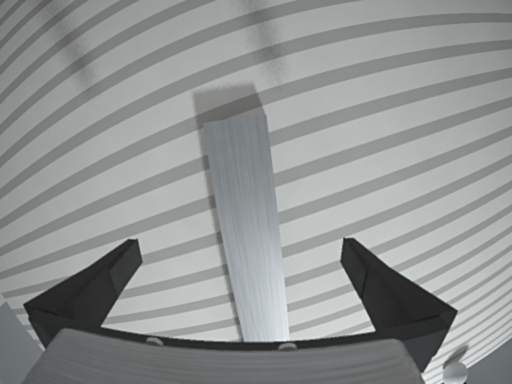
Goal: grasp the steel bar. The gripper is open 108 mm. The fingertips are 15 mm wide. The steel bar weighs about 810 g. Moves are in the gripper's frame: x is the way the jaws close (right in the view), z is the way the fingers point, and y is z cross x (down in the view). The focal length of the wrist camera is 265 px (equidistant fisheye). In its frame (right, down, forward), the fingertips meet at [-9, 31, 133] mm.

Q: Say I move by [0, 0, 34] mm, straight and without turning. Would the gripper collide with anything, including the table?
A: No.

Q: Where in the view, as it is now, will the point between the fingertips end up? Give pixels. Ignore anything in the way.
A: [241, 226]

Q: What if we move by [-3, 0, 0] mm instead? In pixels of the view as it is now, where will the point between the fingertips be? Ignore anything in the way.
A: [232, 253]

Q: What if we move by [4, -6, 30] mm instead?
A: [247, 220]
